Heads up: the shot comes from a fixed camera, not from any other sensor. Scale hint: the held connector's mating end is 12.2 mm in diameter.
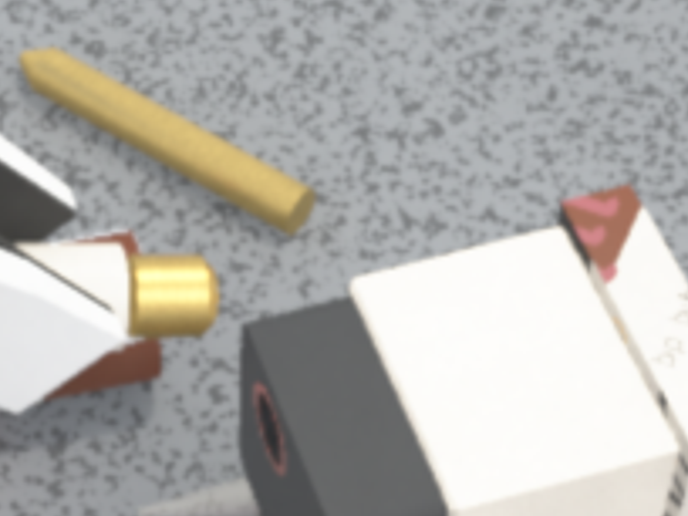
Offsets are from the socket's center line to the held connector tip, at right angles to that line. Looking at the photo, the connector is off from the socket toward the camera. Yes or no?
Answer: Yes

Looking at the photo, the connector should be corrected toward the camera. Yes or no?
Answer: No

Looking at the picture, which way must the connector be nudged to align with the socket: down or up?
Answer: Down

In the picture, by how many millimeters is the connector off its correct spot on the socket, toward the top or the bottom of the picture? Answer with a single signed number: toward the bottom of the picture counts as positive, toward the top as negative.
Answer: -22.0 mm

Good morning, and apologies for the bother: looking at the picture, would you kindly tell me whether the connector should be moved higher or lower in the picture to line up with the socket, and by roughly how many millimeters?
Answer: Lower, by 22.0 mm

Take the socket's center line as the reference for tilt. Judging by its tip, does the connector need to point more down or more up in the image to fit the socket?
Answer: up
